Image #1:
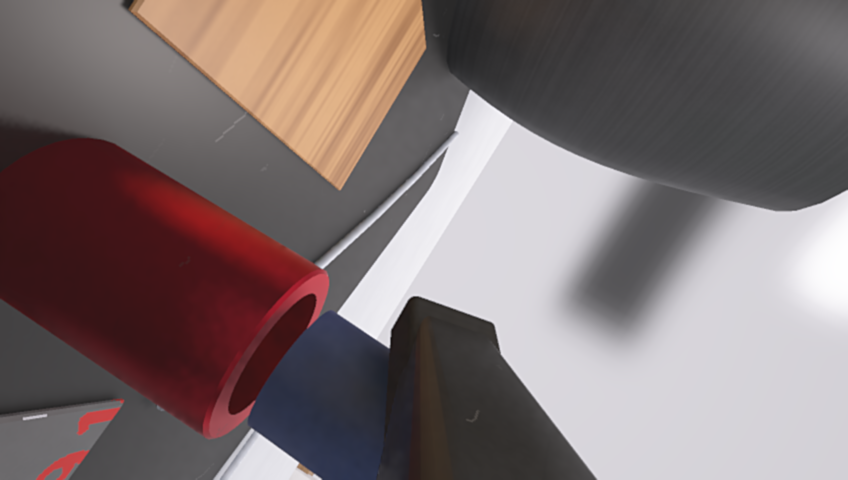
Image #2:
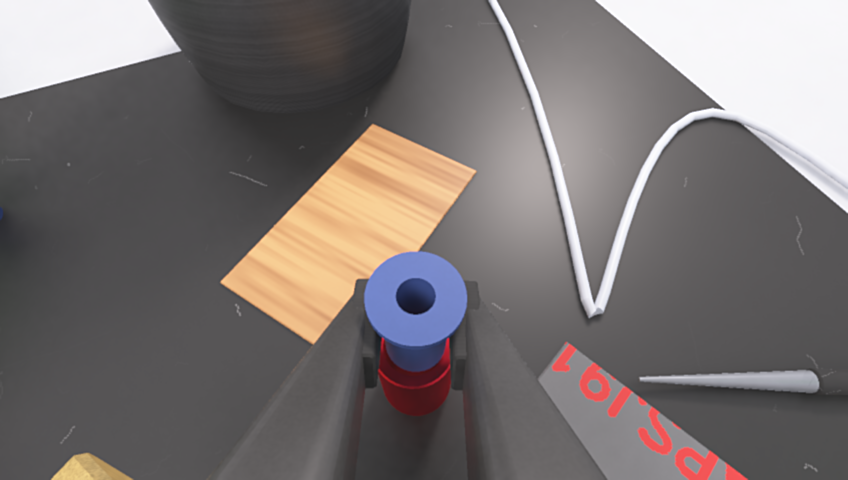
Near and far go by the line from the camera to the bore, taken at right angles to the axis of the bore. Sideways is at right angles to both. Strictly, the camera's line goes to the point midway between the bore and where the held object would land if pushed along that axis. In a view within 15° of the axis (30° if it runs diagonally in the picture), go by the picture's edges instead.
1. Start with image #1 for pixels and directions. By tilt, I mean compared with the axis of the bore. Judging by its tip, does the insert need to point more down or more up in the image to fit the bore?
down
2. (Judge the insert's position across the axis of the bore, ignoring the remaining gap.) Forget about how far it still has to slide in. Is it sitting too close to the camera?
No
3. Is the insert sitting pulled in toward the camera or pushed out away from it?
Pushed out away from the camera, 0.7 mm.
